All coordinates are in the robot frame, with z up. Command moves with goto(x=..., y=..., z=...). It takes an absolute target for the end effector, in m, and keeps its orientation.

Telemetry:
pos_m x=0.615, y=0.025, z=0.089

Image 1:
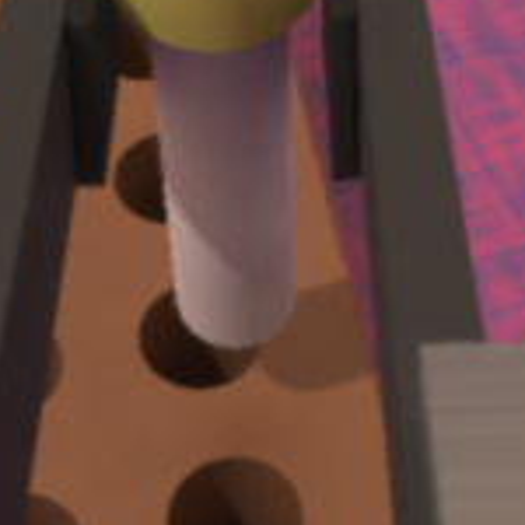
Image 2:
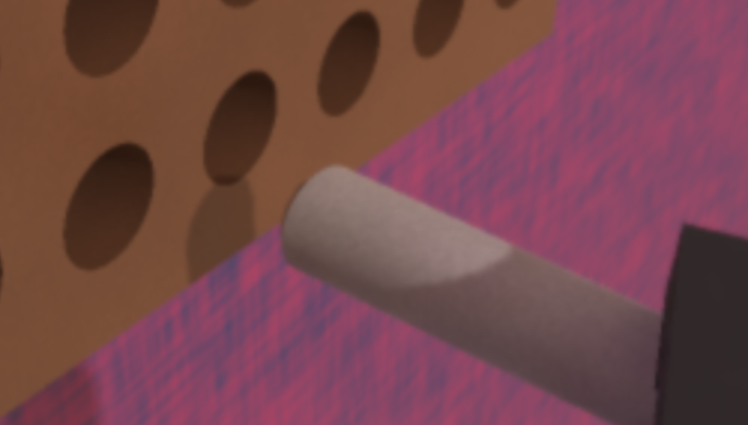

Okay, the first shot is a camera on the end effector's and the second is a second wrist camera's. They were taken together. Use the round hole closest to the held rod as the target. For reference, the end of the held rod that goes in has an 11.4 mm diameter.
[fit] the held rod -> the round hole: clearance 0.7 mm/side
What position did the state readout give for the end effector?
x=0.615, y=0.025, z=0.089
